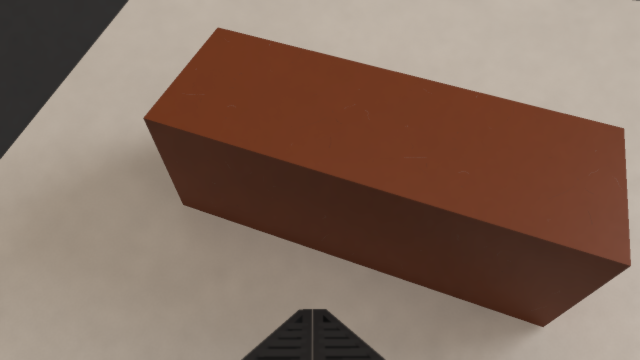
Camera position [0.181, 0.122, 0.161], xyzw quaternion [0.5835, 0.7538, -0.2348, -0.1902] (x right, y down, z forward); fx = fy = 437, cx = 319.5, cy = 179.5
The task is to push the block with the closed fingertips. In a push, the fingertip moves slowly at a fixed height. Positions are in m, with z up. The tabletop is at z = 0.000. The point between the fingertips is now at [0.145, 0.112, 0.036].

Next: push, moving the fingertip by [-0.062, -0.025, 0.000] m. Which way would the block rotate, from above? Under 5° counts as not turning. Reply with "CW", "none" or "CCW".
CW

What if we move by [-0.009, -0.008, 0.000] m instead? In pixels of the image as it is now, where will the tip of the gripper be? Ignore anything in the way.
[292, 290]

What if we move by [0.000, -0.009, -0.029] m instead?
[287, 346]

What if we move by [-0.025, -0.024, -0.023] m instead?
[265, 263]

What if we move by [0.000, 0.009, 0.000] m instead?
[345, 336]

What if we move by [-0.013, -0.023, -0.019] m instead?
[257, 289]
